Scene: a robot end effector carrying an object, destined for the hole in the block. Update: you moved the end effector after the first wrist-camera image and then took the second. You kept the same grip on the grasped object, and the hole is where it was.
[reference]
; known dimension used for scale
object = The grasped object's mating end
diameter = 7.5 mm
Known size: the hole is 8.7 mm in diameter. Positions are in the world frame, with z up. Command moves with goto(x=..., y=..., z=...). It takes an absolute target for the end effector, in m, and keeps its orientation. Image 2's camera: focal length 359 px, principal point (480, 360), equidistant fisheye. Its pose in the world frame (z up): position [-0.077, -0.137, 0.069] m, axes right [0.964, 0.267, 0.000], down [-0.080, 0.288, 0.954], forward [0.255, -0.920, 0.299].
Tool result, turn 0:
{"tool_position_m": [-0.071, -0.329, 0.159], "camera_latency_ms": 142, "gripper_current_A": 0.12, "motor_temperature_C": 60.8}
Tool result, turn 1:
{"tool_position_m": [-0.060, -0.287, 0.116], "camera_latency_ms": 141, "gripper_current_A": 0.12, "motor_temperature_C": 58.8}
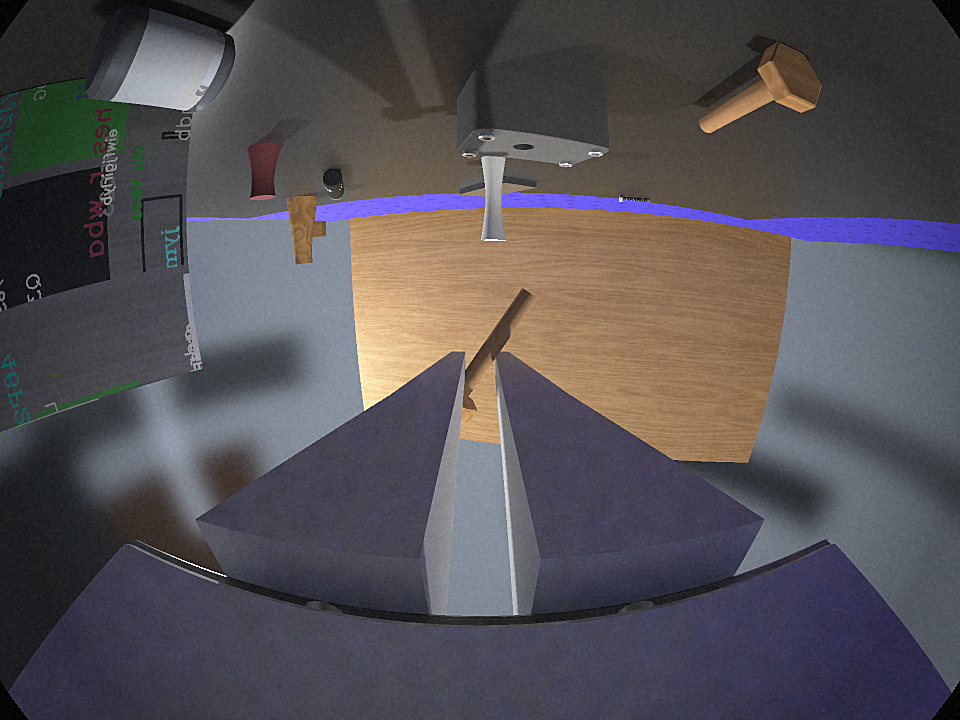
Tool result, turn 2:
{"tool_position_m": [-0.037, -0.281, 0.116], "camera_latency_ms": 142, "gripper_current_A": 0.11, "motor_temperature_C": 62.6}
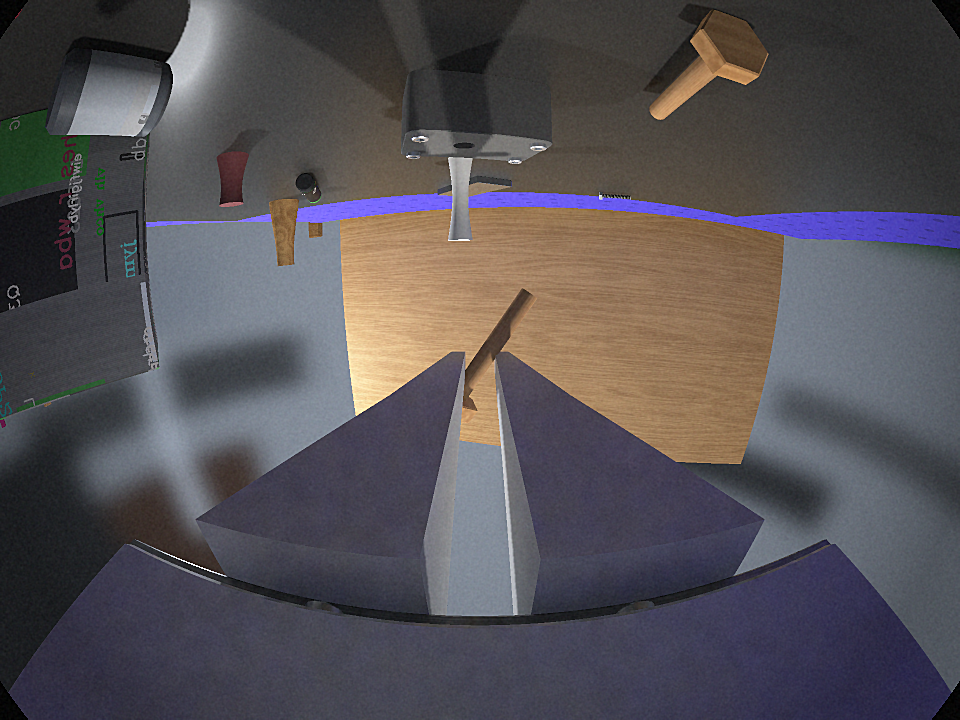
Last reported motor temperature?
62.6 C

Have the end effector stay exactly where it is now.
goto(x=-0.037, y=-0.281, z=0.116)
